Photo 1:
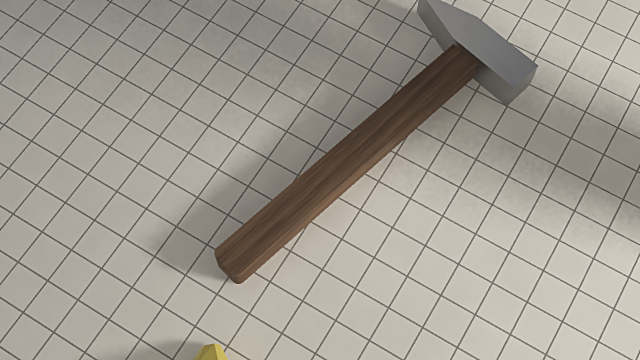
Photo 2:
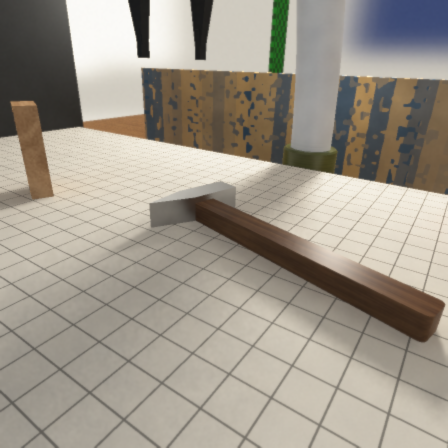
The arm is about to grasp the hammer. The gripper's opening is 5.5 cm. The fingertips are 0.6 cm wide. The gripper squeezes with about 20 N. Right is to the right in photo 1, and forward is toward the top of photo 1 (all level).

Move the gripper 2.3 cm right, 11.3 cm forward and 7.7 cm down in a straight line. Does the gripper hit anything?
No
